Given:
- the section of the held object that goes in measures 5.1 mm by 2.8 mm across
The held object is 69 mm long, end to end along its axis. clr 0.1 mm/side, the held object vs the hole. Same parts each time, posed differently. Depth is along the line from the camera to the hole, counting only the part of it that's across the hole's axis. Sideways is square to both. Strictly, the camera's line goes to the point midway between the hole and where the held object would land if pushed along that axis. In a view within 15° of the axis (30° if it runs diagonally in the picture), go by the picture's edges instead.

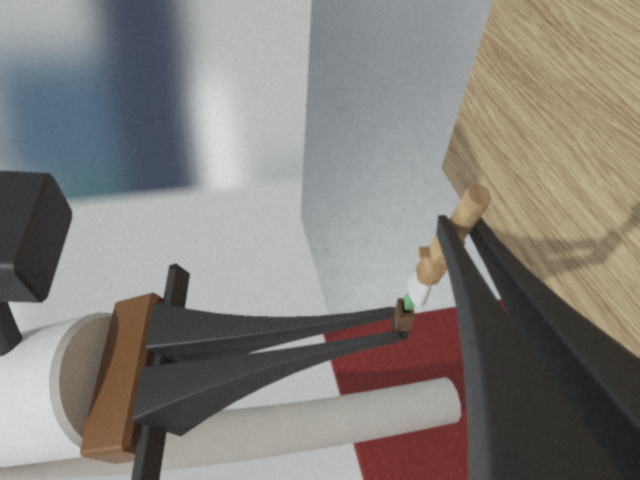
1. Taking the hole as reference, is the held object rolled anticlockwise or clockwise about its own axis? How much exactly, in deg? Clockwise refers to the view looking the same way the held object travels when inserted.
0 degrees
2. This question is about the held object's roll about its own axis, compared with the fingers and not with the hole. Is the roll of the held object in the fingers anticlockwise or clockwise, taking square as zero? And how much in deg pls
0 degrees
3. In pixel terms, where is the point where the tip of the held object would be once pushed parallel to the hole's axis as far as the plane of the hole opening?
(406, 309)

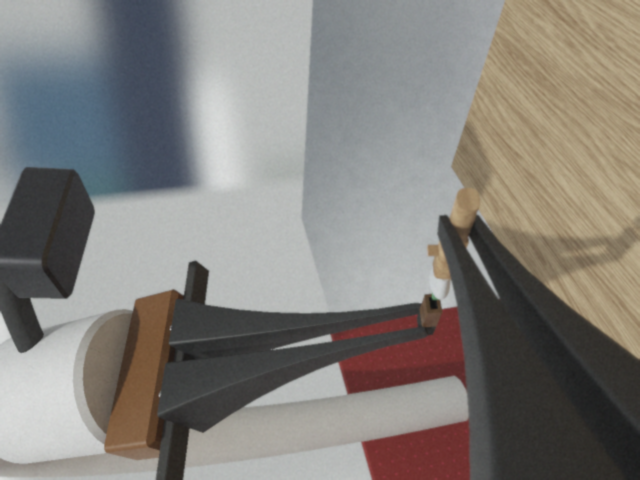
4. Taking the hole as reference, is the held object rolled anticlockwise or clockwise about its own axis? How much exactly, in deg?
3 degrees clockwise
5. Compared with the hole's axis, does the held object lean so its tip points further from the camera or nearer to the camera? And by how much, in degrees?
6 degrees further
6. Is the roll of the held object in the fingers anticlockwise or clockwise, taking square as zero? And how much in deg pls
3 degrees clockwise
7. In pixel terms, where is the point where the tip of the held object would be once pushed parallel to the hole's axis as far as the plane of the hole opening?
(433, 298)

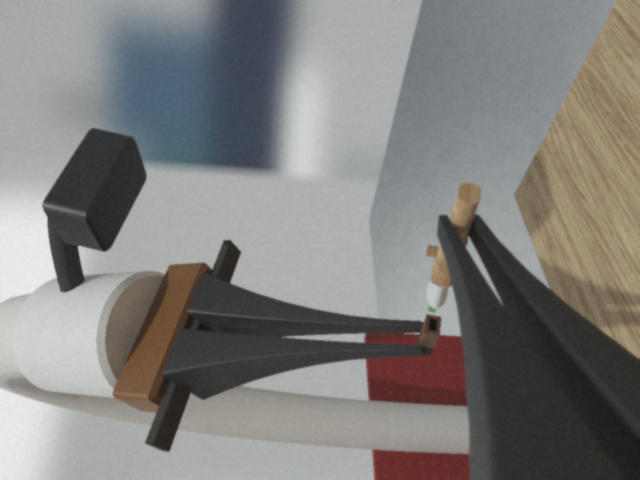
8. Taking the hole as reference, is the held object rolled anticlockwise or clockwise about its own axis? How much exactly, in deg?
2 degrees clockwise
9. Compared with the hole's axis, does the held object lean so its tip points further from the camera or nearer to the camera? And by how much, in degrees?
0 degrees
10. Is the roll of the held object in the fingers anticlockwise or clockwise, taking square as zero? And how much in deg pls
15 degrees clockwise
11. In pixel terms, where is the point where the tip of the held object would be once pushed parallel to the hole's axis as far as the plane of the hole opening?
(427, 318)

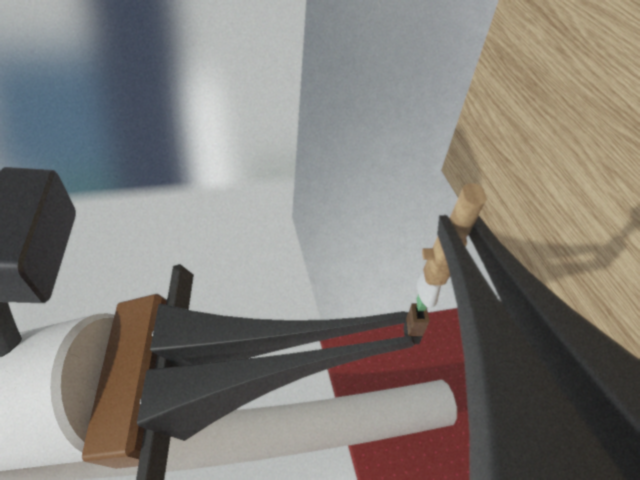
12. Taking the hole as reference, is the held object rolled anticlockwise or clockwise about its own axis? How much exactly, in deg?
2 degrees anticlockwise
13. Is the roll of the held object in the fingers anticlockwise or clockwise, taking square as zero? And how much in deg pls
2 degrees anticlockwise
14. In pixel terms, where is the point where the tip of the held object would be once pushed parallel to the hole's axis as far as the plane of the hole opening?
(419, 308)

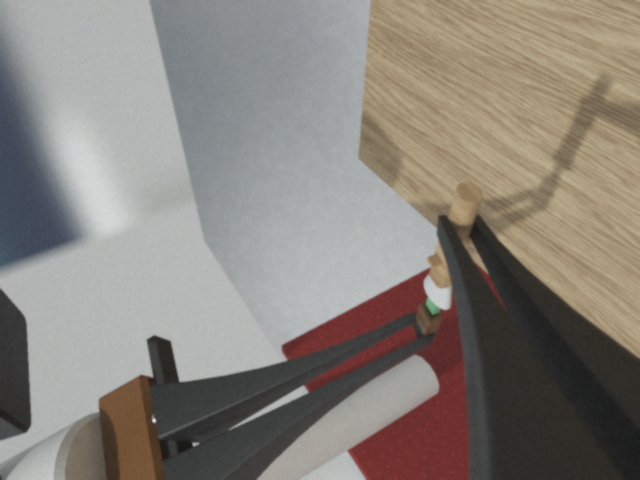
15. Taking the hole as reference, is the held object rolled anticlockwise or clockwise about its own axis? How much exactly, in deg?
3 degrees anticlockwise
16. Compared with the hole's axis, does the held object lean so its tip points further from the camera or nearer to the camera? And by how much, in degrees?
1 degree nearer
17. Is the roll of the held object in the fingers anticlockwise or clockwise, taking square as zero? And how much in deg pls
22 degrees anticlockwise
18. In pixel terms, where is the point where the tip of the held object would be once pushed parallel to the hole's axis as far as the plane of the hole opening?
(431, 309)

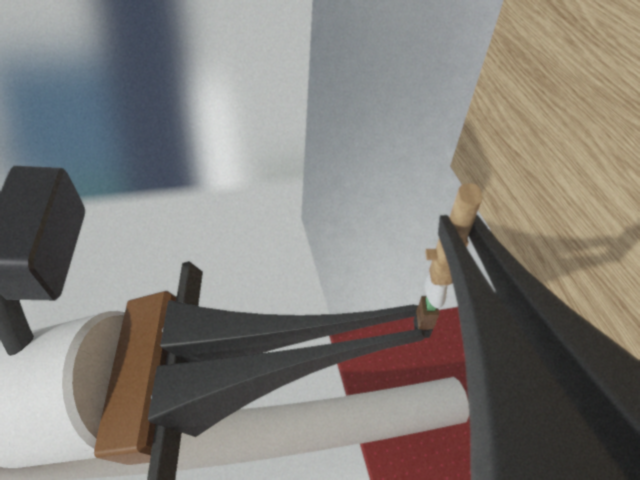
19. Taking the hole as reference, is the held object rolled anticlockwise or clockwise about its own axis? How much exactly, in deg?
0 degrees
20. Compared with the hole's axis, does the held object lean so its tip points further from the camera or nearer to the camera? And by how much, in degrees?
0 degrees
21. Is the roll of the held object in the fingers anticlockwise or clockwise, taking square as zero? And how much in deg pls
0 degrees
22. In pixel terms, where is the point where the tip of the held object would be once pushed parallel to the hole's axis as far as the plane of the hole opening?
(430, 305)

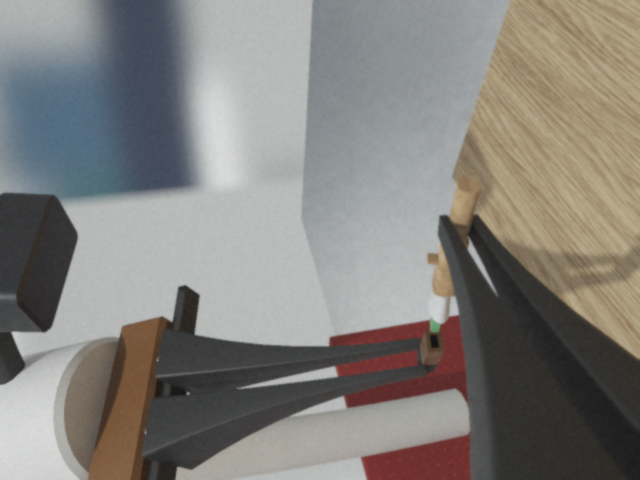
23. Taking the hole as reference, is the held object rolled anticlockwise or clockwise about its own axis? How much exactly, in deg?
6 degrees clockwise
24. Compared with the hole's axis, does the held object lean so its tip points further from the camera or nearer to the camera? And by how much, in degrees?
10 degrees nearer
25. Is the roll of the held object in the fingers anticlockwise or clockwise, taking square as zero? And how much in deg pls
6 degrees clockwise
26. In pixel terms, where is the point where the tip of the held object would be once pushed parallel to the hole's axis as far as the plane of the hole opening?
(432, 329)

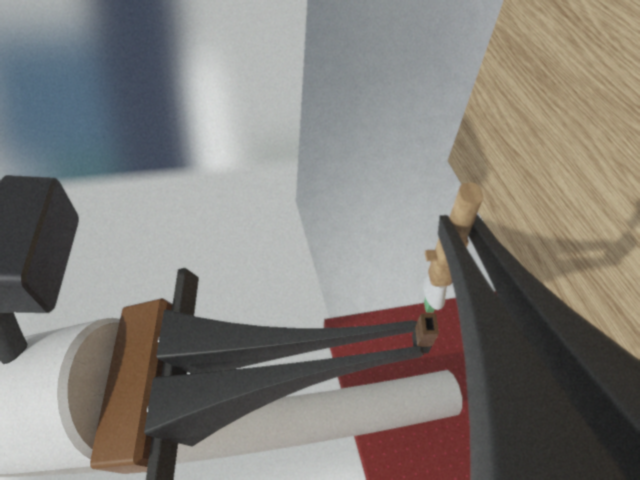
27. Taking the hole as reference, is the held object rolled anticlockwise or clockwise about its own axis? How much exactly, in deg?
3 degrees anticlockwise
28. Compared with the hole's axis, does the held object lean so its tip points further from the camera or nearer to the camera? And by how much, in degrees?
3 degrees nearer
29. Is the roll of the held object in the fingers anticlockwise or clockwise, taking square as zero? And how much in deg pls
3 degrees anticlockwise
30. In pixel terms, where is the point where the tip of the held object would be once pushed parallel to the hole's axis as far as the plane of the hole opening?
(427, 309)
